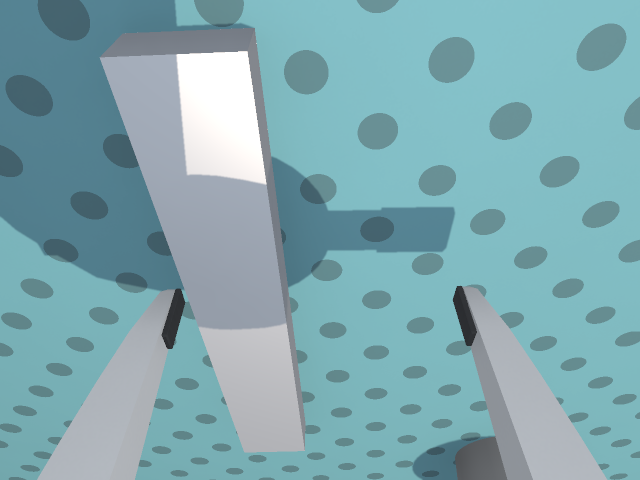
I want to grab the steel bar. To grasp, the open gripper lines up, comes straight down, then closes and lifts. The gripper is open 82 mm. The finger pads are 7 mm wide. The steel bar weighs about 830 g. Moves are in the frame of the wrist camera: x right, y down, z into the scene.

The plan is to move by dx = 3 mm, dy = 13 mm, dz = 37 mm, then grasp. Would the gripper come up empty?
Yes

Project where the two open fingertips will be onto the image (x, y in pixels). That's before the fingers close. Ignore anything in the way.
[221, 317] and [434, 315]

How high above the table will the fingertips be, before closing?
8 mm
